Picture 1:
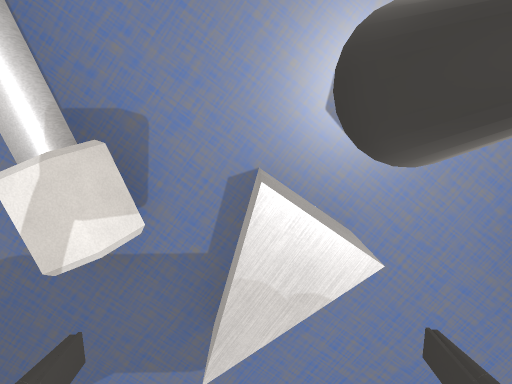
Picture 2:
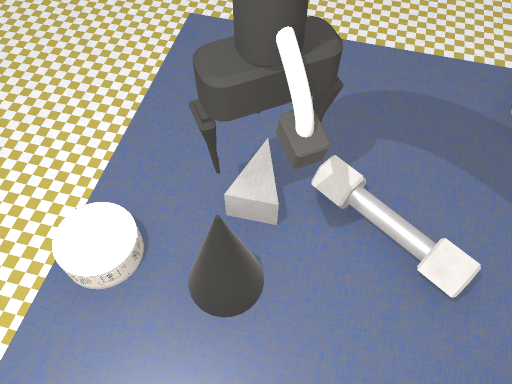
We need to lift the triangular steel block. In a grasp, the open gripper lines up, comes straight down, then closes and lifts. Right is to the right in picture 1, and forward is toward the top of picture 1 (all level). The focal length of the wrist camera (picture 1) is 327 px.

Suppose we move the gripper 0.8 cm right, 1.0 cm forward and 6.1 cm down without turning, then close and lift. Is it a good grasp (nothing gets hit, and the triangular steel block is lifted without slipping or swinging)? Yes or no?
Yes

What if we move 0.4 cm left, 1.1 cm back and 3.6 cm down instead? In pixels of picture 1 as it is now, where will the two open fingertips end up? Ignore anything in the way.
[121, 312] and [367, 309]
